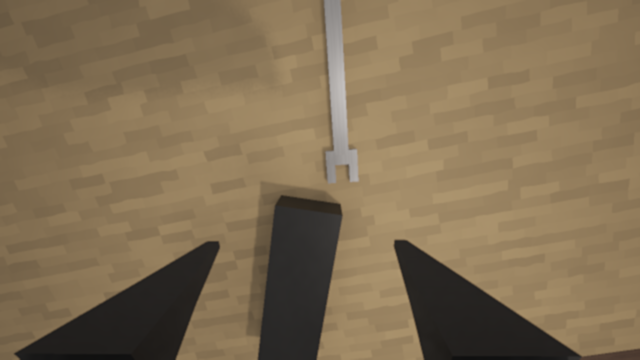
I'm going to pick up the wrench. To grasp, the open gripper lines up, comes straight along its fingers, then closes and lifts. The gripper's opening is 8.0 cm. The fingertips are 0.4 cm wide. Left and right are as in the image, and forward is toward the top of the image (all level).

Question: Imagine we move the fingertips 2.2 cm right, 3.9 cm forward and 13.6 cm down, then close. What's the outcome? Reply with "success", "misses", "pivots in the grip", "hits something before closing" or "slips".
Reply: success

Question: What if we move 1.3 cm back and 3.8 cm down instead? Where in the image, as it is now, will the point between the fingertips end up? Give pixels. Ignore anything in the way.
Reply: [311, 233]

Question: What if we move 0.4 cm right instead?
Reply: [315, 243]

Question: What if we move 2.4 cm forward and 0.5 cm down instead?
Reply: [306, 189]

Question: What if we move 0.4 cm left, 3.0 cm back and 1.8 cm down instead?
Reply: [302, 277]
